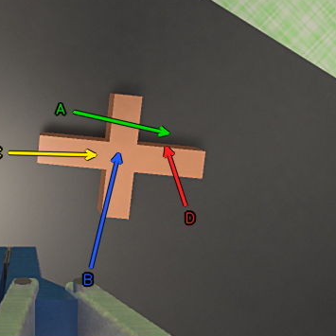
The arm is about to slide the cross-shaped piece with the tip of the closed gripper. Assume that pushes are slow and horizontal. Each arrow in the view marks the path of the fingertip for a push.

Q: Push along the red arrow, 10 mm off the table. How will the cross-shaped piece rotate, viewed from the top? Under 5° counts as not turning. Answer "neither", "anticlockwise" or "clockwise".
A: anticlockwise

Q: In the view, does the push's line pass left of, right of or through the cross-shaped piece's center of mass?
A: Right of it

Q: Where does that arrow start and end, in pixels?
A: From (185, 205) to (166, 147)
